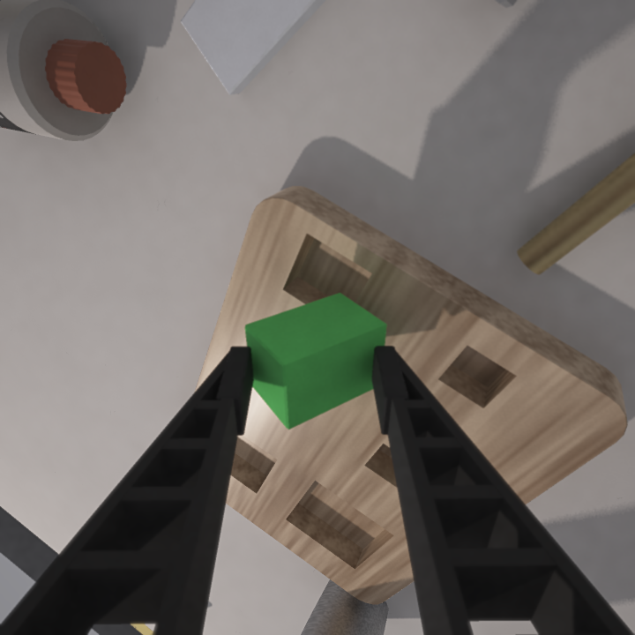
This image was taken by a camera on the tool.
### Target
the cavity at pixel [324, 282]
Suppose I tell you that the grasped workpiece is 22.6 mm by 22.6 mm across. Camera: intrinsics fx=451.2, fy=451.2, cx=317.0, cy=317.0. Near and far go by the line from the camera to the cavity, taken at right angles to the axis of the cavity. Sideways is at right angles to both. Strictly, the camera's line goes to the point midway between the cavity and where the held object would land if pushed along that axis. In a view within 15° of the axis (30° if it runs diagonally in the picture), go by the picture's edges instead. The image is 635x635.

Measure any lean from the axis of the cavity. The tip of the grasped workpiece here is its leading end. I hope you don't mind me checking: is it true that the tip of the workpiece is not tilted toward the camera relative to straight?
No
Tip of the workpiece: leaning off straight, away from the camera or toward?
Toward
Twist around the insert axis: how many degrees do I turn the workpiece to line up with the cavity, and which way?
23.3°, clockwise
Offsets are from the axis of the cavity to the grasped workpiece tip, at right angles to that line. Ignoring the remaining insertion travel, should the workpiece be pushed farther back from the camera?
No.
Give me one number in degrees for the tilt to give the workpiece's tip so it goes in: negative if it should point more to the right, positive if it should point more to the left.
+26.1°
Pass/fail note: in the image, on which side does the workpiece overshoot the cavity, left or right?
Right
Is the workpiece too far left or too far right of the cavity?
right
